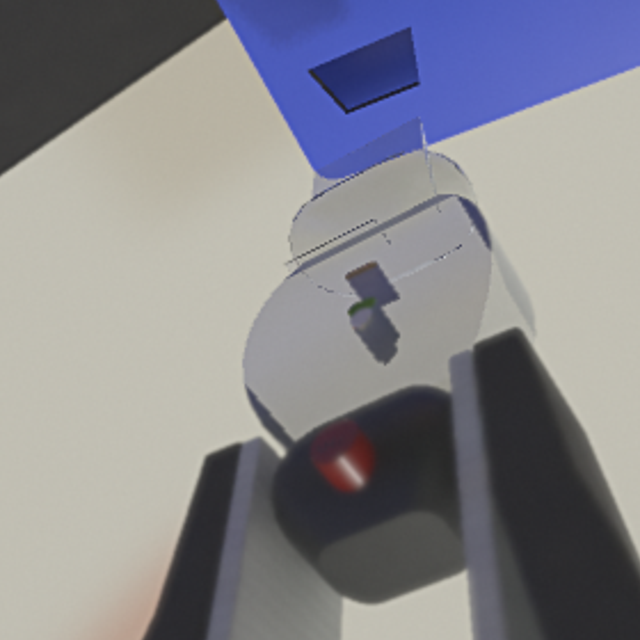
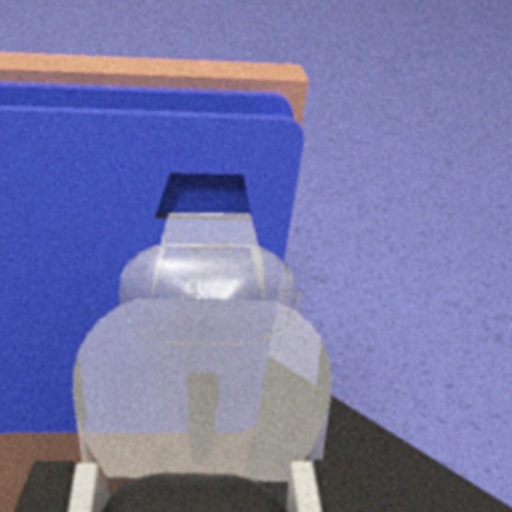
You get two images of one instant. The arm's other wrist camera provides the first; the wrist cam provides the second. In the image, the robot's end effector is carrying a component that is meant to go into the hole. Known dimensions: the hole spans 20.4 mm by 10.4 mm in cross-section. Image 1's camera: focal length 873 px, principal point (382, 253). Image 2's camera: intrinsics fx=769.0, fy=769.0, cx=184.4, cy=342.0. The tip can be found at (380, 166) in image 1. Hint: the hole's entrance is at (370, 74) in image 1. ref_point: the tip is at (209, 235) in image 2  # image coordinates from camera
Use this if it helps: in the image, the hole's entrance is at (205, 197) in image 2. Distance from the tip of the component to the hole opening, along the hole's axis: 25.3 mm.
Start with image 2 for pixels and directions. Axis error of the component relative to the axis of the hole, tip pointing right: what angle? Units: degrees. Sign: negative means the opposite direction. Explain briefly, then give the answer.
Tip at (209, 235)
50 mm back along its center line: (200, 441)
If it were straight, that would be at (247, 447)
The difference has a component of 45.0 px left
At about 8.24 px/mm, that's 45.0 / 8.24 = 5.5 mm
Its tail end leans asin(5.5 / 50) = 6° that way, so its tip points right
So: 6
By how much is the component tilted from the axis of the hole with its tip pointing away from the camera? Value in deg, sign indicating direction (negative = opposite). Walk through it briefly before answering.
Tip at (209, 235)
50 mm back along its center line: (200, 441)
If it were straight, that would be at (247, 447)
The difference has a component of 11.7 px towards the camera
At about 5.72 px/mm, that's 11.7 / 5.72 = 2.0 mm
Its tail end leans asin(2.0 / 50) = 2° that way, so its tip points away from the camera
So: 2
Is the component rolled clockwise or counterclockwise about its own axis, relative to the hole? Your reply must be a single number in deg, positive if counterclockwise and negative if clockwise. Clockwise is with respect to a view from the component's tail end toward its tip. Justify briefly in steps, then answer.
Across its tip, its midline runs from (160, 235) to (258, 236)
Matched to the hole, that would run from (160, 232) to (258, 239)
So it's rolled about 4° counterclockwise
So: 4
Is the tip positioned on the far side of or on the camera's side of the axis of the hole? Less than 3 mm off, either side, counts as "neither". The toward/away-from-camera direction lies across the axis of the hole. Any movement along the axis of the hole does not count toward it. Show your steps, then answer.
Image 2: tip at (209, 235), hole at (205, 197)
Image 1: tip at (380, 166), hole at (370, 74)
Let g be the gap along the axis, d the offset away from image 2's camera, and s the offset to the right in image 2
s ≈ -0.5 mm
In image 2 it looks 6.6 mm out along the axis: 0.48 g + 0.88 d = 6.6
In image 1 it looks 13.0 mm out along the axis: 0.4 g - 0.54 d + 0.74 s = 13.0
Solving: g = 25.1 mm, d = -6.2 mm
So: camera's side
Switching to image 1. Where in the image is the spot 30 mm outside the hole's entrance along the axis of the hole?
(349, 153)
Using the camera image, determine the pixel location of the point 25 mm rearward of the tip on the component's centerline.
(383, 250)
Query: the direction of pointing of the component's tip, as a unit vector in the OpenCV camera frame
[-0.02, -0.53, 0.85]
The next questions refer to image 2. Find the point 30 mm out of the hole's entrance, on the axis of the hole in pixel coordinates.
(220, 279)
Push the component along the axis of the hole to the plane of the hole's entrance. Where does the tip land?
(197, 170)
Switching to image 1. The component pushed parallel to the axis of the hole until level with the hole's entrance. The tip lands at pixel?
(394, 99)
